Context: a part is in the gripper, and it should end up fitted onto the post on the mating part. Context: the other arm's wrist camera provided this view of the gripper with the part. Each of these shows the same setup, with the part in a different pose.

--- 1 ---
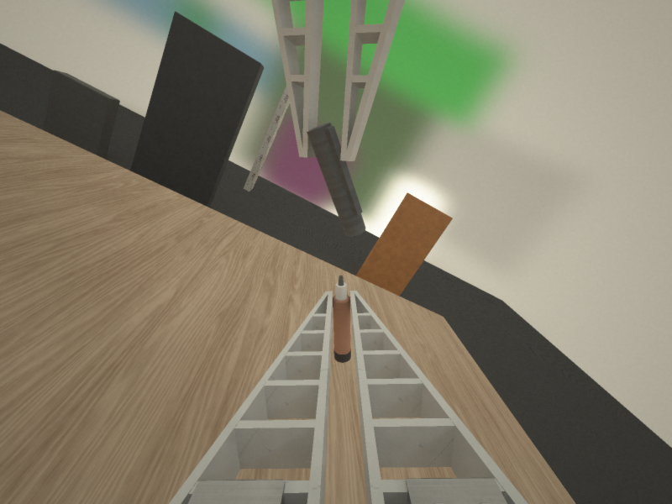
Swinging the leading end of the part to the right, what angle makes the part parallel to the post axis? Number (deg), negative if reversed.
-18
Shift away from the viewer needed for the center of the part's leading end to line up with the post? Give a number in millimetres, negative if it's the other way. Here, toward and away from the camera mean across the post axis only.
3.0
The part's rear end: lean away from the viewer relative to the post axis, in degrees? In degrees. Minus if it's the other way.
-8
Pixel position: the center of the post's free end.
[340, 275]
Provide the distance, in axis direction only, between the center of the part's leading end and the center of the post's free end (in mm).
25.3

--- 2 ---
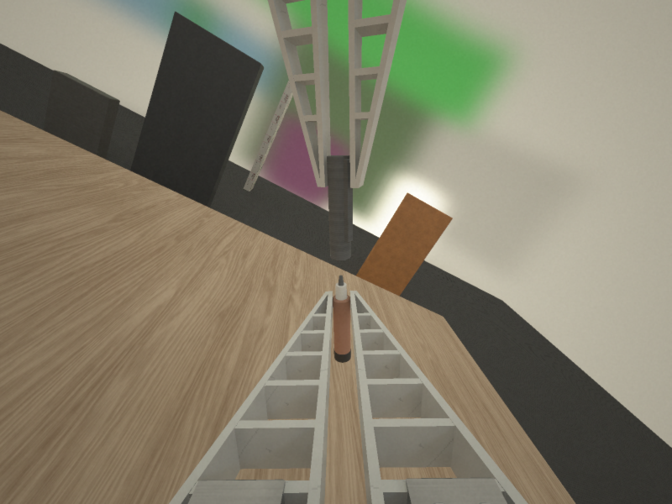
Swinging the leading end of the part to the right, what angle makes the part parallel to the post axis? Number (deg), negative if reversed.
0
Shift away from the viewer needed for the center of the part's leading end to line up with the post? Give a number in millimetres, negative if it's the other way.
0.0
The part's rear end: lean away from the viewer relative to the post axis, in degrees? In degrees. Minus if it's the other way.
0
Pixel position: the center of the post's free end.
[340, 275]
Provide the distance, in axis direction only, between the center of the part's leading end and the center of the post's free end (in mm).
10.8

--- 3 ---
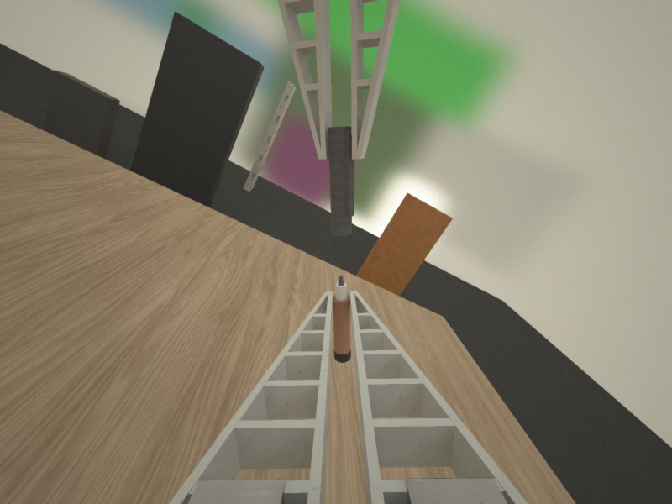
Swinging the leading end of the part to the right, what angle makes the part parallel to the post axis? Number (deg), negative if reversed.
0
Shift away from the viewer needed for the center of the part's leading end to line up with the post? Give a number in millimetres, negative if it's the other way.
-3.1
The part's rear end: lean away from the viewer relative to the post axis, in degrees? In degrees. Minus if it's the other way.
0
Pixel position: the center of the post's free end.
[340, 275]
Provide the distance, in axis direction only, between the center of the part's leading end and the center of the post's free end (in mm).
22.7

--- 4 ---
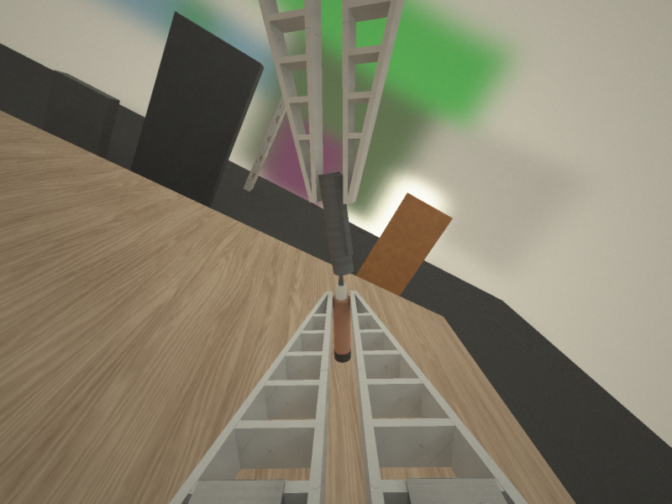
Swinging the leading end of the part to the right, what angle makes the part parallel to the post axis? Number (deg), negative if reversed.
-7
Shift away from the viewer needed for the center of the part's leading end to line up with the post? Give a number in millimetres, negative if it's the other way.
3.2
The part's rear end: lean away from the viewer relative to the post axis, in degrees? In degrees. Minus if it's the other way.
7
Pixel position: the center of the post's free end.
[340, 275]
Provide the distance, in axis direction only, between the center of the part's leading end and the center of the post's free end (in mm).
3.7

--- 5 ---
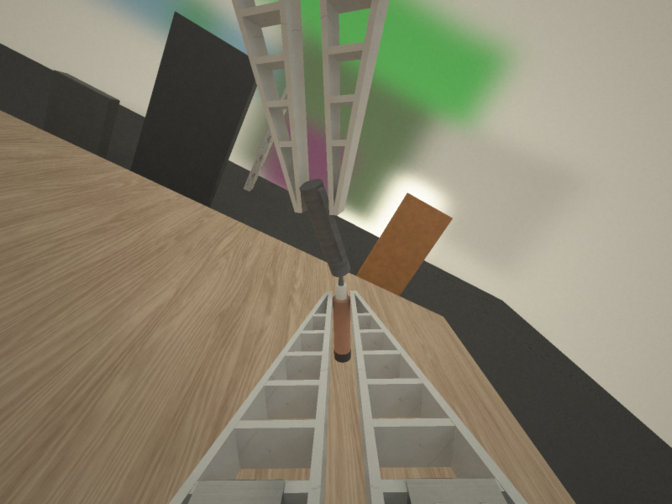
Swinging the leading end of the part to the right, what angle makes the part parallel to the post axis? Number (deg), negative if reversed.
-14
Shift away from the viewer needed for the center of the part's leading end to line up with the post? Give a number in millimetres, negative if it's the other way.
0.1
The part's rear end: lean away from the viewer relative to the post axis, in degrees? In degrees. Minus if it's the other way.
-13
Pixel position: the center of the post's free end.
[340, 275]
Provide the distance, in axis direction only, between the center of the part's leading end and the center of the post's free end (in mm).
3.1
